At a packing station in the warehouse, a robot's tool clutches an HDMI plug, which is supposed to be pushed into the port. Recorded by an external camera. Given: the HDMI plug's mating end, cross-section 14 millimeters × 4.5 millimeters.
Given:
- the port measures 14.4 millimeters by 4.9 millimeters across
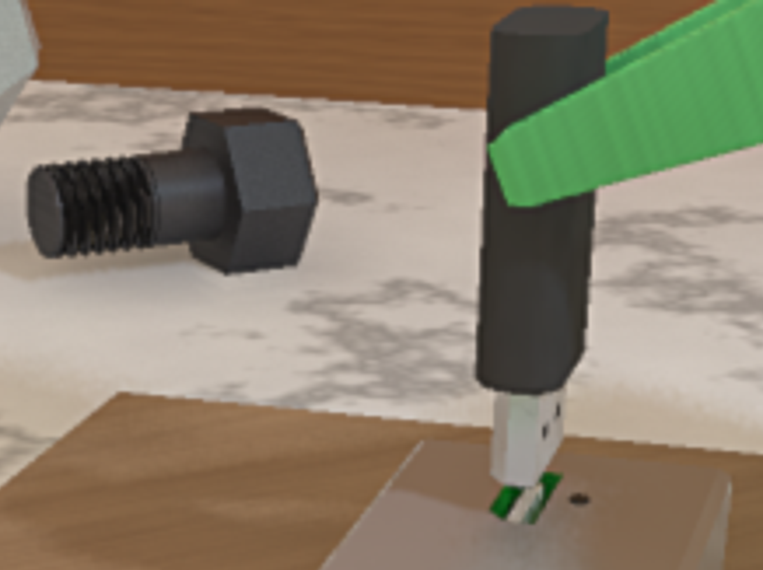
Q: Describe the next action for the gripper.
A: It's lined up and straight, so push it straight in.
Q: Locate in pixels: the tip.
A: [525, 462]
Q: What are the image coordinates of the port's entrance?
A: [524, 495]
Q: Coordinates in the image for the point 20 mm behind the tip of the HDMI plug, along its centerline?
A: [537, 250]
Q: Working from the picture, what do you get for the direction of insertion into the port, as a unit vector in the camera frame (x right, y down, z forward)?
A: [0.00, 0.87, 0.48]
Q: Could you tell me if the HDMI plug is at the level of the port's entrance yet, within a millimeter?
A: no
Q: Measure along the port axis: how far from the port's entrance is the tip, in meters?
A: 0.0033 m
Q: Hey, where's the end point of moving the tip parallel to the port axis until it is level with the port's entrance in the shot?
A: [523, 495]
